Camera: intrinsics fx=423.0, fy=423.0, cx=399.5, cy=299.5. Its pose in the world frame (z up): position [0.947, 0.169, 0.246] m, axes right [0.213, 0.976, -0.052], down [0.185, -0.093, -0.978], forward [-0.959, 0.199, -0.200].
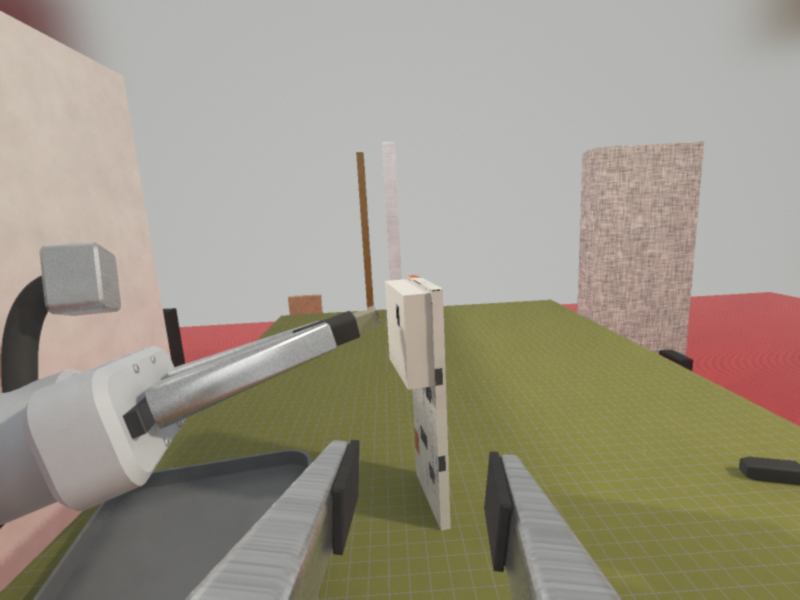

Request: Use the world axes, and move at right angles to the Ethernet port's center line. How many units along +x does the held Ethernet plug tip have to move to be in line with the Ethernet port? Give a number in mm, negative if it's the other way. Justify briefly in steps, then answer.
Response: Move toward the bottom of the picture ≈ 1.6 mm, along [0.24, 0.00, -0.97]
Move to the far side ≈ -0.7 mm, along [-0.97, 0.00, -0.24]
x: 1.6 × 0.24 + -0.7 × -0.97 = 1.1 mm
=> +1.1

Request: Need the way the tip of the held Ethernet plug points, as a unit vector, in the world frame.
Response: [-0.15, 0.96, 0.22]

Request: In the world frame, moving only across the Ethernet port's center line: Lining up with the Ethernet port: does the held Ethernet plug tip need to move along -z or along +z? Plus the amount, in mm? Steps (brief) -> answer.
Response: Move toward the bottom of the picture ≈ 1.6 mm, along [0.24, 0.00, -0.97]
Move to the far side ≈ -0.7 mm, along [-0.97, 0.00, -0.24]
z: 1.6 × -0.97 + -0.7 × -0.24 = -1.4 mm
=> 1.4 mm -z

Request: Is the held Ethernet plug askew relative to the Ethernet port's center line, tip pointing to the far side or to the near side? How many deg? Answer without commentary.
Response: 6° to the far side

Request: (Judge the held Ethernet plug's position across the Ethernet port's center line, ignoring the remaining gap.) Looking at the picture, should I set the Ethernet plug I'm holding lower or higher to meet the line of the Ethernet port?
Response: lower

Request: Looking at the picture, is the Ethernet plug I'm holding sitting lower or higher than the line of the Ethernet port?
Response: higher

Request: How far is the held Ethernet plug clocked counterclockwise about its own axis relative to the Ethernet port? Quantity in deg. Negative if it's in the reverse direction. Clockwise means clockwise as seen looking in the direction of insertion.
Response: -16

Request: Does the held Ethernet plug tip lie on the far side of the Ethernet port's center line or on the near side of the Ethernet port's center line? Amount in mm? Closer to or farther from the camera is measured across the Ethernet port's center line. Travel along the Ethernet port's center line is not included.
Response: Can't tell exactly from this view: probably between 7.0 mm to the near side and 8.0 mm to the far side. I'd look again from closer, or from another side.

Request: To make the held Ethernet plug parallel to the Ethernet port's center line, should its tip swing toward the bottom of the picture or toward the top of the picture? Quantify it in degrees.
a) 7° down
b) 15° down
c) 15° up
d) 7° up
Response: b

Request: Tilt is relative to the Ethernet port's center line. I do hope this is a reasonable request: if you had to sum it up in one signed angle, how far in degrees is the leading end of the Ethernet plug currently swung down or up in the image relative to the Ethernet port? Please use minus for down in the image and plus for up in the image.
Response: +15°

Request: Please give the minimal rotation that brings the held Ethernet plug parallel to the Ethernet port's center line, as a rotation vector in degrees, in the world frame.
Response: [-13, 0, -9]
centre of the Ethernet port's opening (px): (398, 315)
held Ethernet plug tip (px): (377, 315)
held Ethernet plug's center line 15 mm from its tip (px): (355, 323)
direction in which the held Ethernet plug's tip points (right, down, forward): [0.90, -0.34, 0.29]
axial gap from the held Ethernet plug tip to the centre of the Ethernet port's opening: 13.3 mm
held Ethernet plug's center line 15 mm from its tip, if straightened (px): (353, 317)
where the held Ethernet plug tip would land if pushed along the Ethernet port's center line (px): (397, 313)
